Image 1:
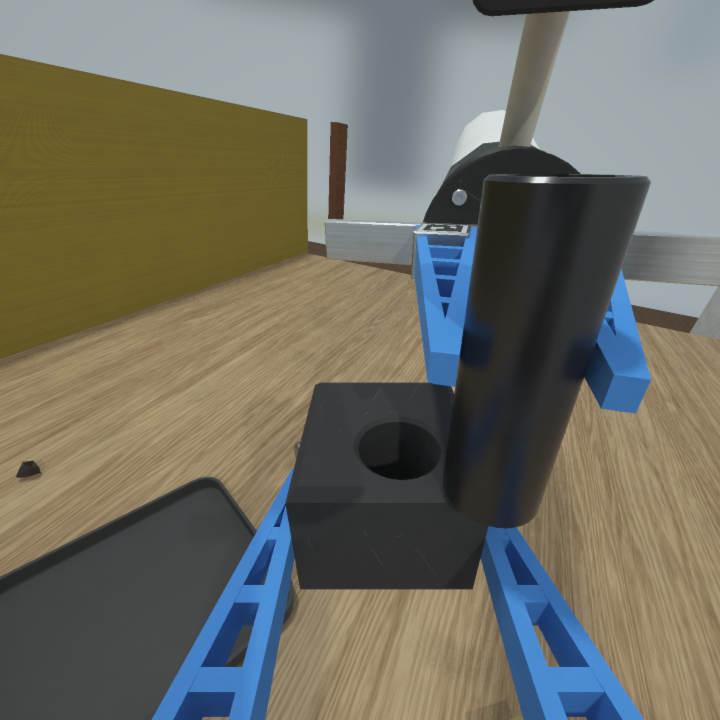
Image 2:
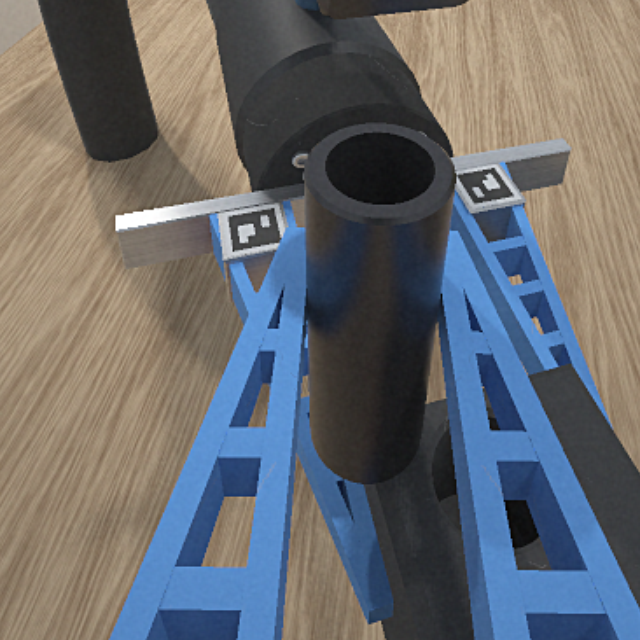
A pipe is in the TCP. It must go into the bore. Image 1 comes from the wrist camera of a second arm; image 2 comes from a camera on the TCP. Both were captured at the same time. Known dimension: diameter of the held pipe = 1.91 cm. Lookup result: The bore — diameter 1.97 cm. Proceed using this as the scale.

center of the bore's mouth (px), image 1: (399, 444)
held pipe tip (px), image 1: (489, 486)
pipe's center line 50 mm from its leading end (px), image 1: (549, 230)
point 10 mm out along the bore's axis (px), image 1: (401, 410)
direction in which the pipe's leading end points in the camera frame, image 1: [0.00, 0.88, 0.48]
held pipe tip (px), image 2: (365, 422)
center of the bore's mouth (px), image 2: (493, 474)
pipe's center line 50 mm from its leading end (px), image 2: (377, 205)
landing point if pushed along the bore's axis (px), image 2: (365, 424)
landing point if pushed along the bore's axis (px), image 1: (489, 488)
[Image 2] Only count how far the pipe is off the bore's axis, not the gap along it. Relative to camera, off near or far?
Far
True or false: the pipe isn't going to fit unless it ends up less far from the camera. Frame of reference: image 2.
True
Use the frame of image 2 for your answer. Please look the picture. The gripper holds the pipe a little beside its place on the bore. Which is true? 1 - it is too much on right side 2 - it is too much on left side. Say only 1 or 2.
2
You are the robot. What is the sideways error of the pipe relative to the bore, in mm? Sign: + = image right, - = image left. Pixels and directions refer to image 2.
-21.8 mm
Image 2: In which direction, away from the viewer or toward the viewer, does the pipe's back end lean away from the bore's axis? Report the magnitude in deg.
0°
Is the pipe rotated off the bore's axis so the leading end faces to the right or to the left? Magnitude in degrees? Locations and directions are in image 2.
0°
